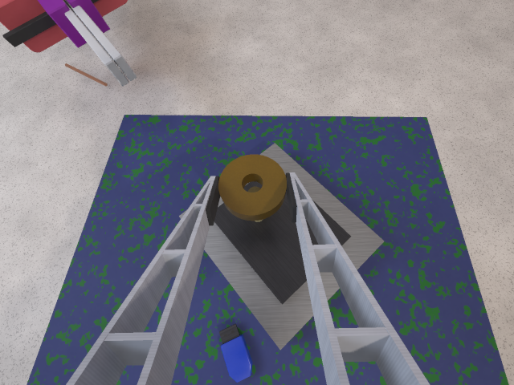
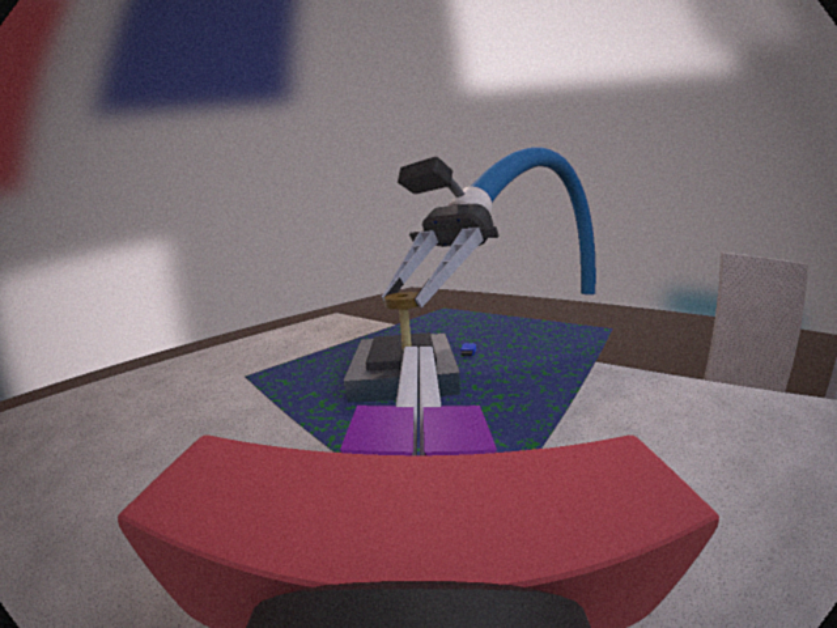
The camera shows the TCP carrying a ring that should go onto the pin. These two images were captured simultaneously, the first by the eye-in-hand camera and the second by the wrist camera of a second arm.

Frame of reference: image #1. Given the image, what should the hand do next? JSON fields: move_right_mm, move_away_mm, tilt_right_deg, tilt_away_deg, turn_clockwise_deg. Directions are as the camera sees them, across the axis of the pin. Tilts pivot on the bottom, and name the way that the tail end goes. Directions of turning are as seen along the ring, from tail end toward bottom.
{"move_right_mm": 0.7, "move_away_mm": -0.2, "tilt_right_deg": 0, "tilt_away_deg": -1, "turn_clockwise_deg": 0}
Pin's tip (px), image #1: (255, 193)
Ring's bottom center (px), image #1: (253, 190)
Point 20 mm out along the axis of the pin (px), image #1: (253, 179)
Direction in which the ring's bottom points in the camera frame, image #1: [0.05, 0.42, 0.91]
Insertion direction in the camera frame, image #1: [0.05, 0.40, 0.91]
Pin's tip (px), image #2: (403, 309)
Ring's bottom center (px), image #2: (403, 305)
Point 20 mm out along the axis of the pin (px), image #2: (401, 290)
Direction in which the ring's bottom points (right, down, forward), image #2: [0.08, 0.96, 0.25]
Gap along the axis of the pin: 4.8 mm
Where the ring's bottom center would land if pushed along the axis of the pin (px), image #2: (404, 309)
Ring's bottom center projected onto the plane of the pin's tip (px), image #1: (254, 193)
